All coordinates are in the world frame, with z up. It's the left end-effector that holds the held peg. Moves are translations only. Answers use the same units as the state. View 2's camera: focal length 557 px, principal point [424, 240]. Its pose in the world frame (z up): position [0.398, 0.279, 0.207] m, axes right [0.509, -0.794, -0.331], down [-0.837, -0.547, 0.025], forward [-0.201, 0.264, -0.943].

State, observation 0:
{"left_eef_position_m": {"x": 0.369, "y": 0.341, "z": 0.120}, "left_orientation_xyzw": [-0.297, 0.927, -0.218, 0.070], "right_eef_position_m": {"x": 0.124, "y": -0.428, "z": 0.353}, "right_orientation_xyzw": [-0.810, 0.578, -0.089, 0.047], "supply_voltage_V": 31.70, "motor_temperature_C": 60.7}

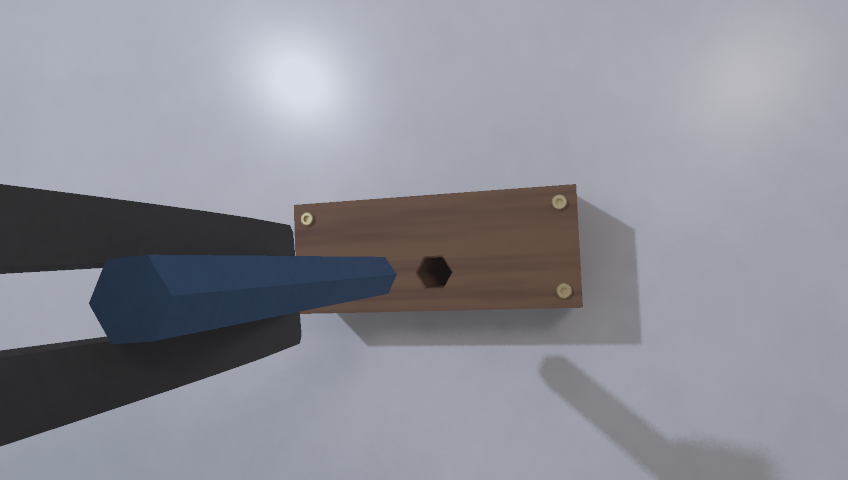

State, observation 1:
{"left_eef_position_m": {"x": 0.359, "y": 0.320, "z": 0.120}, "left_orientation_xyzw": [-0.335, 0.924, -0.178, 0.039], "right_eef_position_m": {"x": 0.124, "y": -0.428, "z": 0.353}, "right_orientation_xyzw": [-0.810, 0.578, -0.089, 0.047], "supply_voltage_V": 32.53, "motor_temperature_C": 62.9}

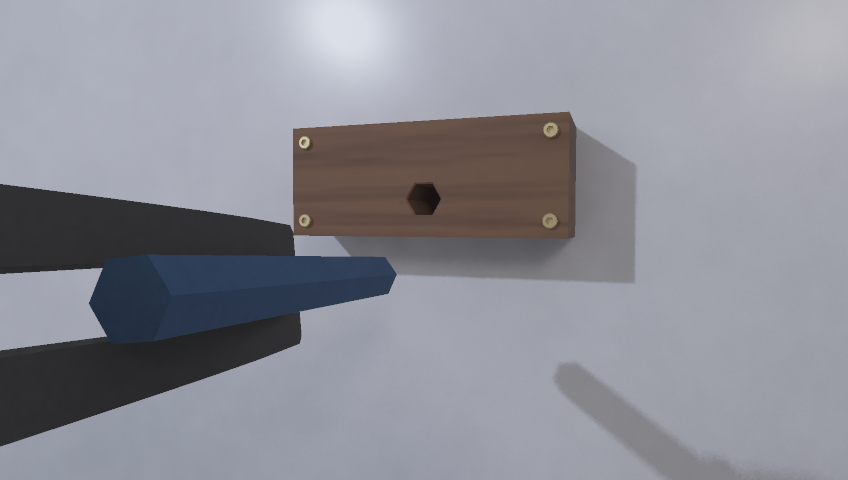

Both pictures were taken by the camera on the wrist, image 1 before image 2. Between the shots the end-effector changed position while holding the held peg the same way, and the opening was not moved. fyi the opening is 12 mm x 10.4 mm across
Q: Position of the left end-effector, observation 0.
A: {"x": 0.369, "y": 0.341, "z": 0.120}
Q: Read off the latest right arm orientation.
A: [-0.810, 0.578, -0.089, 0.047]
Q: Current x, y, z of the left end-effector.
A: {"x": 0.359, "y": 0.320, "z": 0.120}
